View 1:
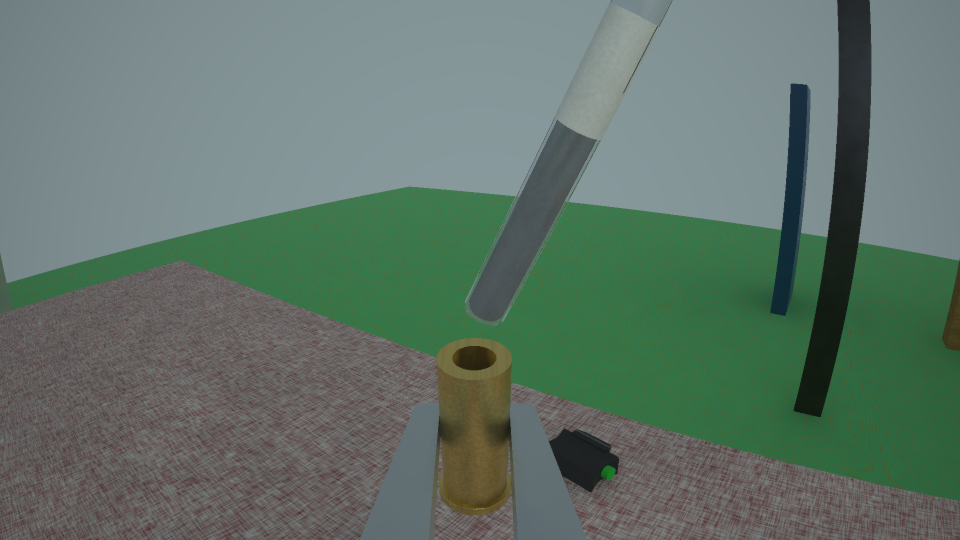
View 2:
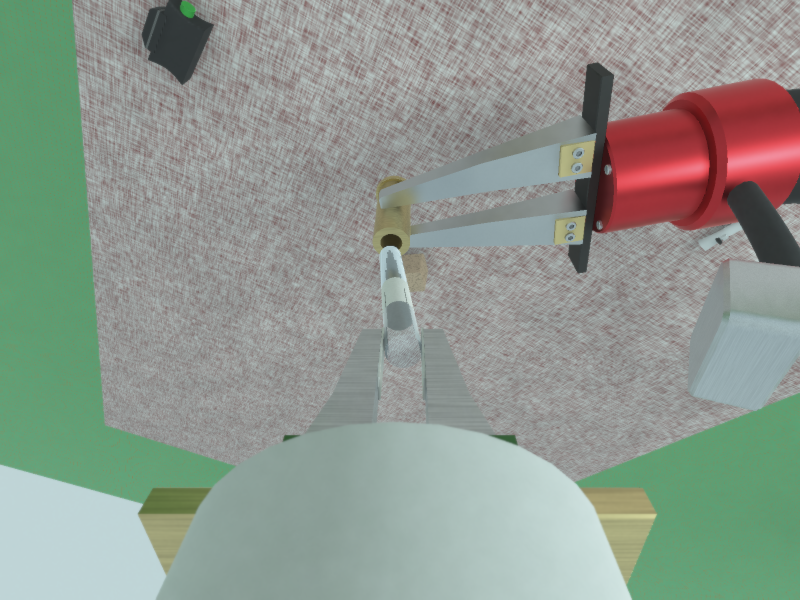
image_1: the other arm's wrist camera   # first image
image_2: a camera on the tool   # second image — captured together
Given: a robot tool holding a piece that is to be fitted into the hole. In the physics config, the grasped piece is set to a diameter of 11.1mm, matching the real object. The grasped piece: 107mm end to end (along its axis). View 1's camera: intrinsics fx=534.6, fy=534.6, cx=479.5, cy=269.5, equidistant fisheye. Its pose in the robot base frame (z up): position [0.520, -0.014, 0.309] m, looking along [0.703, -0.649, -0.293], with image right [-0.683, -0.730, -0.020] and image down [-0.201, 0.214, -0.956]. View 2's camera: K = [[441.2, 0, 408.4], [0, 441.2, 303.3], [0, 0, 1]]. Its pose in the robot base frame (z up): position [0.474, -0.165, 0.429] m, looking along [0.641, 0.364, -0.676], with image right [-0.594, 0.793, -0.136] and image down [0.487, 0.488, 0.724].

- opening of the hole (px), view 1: (474, 357)
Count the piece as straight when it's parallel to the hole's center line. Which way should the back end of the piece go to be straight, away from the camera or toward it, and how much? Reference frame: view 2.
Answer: Away from the camera, 24 degrees.
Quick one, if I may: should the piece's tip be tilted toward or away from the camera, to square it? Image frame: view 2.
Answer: Toward
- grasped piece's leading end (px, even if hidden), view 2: (390, 255)
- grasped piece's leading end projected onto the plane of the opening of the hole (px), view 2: (391, 239)
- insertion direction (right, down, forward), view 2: [0.01, -0.70, 0.71]
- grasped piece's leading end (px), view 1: (483, 312)
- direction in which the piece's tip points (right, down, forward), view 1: [-0.37, 0.77, 0.52]
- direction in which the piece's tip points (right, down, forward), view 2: [-0.08, -0.36, 0.93]
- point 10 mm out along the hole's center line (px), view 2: (390, 254)
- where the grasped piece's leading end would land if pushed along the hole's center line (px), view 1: (483, 358)
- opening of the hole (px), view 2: (391, 243)
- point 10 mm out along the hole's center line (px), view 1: (474, 325)
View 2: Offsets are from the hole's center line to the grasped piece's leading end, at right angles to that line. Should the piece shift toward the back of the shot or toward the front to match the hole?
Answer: Toward the back
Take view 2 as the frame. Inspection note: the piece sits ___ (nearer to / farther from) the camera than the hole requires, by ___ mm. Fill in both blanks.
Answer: Nearer to, 2.5 mm
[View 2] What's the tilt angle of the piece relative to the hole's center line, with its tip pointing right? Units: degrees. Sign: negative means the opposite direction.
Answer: -3
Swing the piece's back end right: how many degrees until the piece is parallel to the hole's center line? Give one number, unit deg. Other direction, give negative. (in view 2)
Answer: -3
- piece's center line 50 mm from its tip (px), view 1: (571, 140)
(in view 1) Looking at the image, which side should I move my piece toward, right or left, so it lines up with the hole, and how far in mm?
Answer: Left, 2.5 mm
